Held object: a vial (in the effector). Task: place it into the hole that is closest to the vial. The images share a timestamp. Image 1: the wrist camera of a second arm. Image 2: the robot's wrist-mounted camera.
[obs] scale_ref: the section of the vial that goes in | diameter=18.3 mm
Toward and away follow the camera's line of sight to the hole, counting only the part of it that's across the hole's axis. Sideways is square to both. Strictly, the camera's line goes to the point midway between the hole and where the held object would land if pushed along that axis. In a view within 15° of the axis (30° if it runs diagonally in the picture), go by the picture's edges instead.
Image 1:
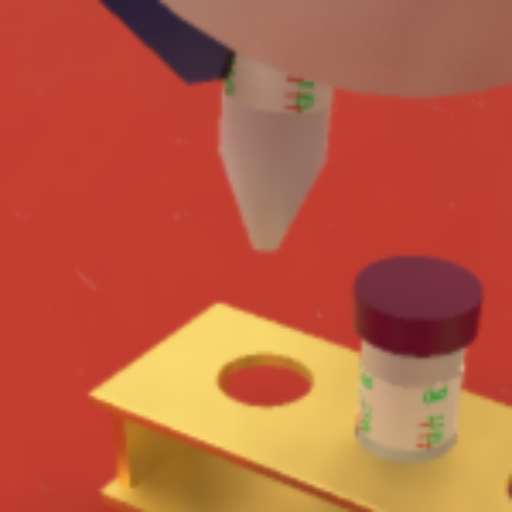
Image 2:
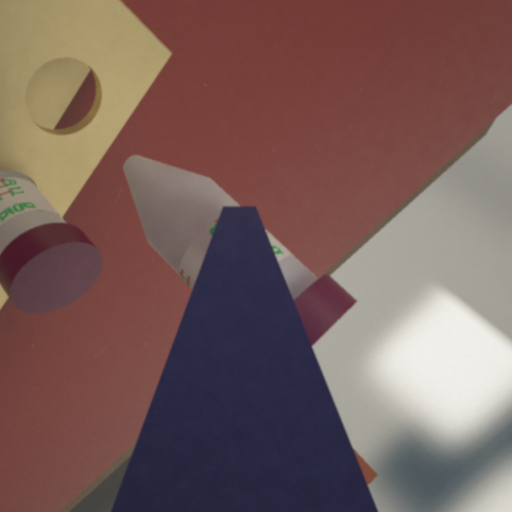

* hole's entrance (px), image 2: (65, 98)
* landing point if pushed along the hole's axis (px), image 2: (66, 98)
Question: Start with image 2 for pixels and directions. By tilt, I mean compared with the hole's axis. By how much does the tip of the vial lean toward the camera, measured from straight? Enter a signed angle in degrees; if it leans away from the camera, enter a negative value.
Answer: 7°
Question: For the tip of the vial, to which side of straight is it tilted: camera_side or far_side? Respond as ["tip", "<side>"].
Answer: ["tip", "camera_side"]
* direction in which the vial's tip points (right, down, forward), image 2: [-0.69, -0.69, 0.24]
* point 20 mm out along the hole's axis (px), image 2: (111, 144)
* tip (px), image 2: (132, 164)
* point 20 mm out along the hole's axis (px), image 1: (265, 286)
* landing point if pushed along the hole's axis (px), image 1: (265, 379)
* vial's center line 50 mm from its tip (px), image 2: (300, 329)
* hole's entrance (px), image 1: (265, 379)
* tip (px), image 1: (264, 246)
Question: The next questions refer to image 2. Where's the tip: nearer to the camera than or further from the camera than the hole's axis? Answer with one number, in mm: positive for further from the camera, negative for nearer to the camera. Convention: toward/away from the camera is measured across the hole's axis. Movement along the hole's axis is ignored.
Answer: 0.1
